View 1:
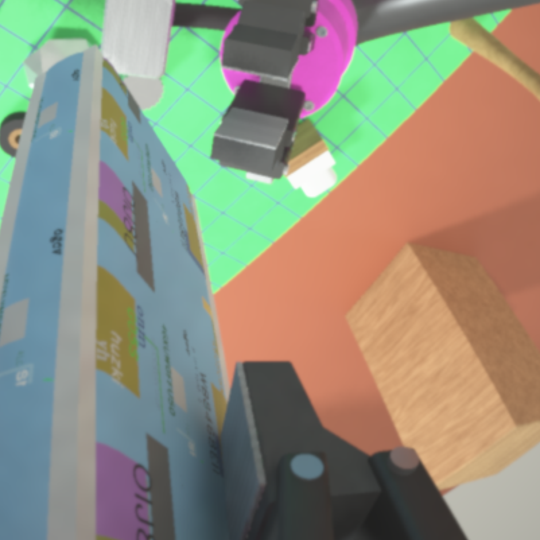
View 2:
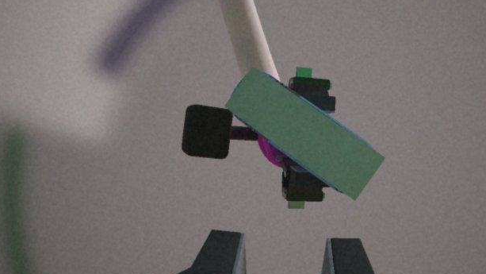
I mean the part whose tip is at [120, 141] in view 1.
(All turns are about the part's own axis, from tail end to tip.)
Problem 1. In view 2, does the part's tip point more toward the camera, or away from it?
toward
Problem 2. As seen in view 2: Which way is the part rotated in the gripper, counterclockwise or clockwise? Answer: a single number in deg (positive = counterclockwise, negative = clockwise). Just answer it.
-32
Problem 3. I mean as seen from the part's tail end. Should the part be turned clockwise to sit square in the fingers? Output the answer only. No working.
yes
